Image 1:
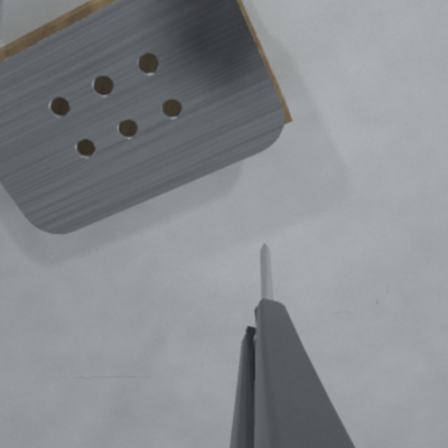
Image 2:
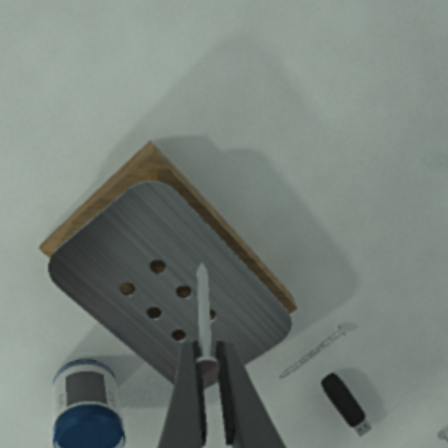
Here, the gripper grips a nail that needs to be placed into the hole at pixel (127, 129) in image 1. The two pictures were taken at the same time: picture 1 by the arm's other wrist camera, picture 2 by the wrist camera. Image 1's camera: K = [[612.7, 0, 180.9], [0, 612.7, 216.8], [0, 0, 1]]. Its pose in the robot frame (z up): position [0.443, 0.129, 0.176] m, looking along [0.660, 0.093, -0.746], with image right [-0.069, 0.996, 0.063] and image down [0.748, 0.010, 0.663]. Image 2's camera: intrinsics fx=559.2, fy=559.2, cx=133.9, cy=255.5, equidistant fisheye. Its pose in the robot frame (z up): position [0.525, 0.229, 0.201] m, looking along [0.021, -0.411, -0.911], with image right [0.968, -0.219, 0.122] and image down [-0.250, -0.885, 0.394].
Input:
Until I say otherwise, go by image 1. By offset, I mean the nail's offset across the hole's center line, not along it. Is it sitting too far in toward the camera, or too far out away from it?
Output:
Too far out away from it
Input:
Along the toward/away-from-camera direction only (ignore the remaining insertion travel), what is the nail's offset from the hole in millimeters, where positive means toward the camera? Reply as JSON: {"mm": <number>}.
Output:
{"mm": -10.9}
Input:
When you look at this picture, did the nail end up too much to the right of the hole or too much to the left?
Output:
right
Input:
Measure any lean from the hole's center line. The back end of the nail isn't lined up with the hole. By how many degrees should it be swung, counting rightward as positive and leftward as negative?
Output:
+4.0°
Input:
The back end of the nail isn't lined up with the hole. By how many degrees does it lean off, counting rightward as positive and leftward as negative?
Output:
-4.0°
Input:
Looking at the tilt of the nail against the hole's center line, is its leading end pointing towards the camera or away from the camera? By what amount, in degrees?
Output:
away, 3.4 degrees
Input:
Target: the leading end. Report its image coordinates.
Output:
[264, 243]
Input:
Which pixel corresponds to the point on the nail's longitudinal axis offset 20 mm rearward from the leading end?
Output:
[267, 289]
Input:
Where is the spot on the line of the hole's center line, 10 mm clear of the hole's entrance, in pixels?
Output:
[124, 143]
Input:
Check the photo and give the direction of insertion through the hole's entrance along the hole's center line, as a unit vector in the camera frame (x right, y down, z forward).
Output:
[0.03, -0.52, 0.85]
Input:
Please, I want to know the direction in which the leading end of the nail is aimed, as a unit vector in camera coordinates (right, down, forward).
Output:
[0.10, -0.46, 0.88]
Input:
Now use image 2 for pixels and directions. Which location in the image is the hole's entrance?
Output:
[183, 292]
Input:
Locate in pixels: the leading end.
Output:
[201, 262]
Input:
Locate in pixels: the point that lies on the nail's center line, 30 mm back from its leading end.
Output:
[205, 343]
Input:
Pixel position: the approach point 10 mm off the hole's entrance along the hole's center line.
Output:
[185, 308]
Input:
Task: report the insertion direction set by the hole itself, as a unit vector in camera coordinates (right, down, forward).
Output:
[0.03, -0.52, 0.85]
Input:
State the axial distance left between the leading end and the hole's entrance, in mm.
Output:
42.0 mm
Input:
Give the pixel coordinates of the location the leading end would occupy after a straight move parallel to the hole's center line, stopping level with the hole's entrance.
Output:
[191, 195]
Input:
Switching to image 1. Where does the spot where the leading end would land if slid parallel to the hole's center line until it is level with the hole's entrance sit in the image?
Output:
[252, 166]
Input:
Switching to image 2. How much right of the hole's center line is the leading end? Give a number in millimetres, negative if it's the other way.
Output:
+6.4
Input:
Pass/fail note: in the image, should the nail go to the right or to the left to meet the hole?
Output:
To the left
